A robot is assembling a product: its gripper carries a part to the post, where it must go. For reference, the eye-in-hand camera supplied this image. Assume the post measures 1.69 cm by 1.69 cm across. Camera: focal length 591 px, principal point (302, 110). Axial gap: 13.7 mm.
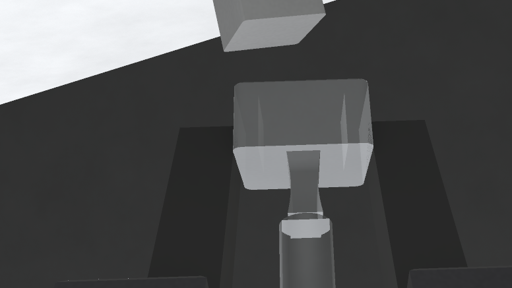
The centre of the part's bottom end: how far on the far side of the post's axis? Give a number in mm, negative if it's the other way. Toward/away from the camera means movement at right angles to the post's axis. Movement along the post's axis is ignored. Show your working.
Leading end at (301, 108), post at (273, 33)
Gap along the axis ≈ 13.7 mm
Pushed straight on, it lands at (287, 48)
Its miss has a component of 18.3 px further from the camera
Scale that way ≈ 1.43 px/mm
Offset = 18.3 / 1.43 = 12.8 mm
=> 12.8

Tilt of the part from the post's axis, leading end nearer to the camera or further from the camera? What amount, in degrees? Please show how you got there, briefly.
If it were straight, the part would be seen about 79° from end-on
It's seen about 65° from end-on
Its rear end leans 79 - 65 = 14° nearer to the camera, so its leading end points further from the camera
=> 14° further

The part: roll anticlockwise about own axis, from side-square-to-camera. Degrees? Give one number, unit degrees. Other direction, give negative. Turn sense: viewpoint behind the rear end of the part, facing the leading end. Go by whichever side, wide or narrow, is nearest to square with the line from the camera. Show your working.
Across its leading end, its midline runs from (240, 110) to (363, 106)
Square to the camera, that would run from (240, 110) to (363, 106)
So it's rolled about 0°
=> 0

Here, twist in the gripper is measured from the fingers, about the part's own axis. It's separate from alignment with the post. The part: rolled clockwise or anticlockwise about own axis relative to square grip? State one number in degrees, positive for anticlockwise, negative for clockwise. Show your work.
Across its leading end, its midline runs from (240, 110) to (363, 106)
Square in the fingers, that would run from (240, 110) to (363, 106)
So it's rolled about 0°
=> 0

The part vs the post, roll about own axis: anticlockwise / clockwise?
Anticlockwise
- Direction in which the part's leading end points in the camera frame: [-0.03, -0.91, 0.42]
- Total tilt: 18°
